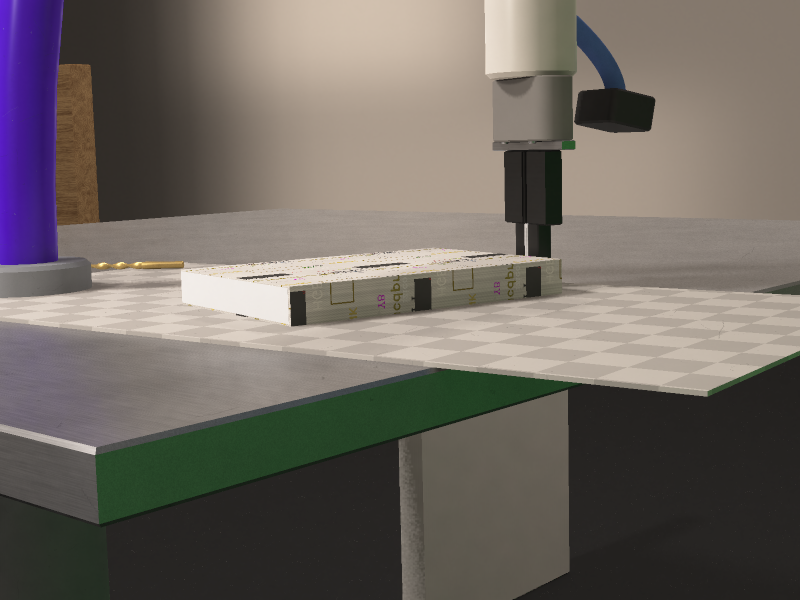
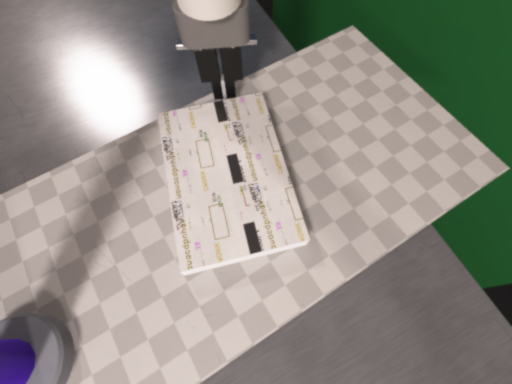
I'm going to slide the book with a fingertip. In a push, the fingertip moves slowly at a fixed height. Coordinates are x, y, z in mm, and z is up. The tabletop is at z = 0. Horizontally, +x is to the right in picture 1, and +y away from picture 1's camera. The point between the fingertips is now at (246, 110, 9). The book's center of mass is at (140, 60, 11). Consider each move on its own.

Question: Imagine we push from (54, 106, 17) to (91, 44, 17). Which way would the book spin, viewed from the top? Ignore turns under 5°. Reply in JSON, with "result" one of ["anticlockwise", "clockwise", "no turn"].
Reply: {"result": "anticlockwise"}

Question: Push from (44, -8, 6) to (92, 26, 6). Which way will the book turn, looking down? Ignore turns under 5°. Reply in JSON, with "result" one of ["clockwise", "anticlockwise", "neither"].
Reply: {"result": "neither"}

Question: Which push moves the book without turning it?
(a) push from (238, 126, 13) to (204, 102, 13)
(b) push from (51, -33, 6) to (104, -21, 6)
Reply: (a)

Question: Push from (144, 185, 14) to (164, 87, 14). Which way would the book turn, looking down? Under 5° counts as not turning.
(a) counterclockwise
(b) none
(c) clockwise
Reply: c

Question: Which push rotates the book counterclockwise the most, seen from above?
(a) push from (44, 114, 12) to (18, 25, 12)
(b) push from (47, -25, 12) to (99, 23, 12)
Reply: (a)

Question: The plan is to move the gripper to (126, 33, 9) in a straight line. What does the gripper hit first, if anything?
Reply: The book
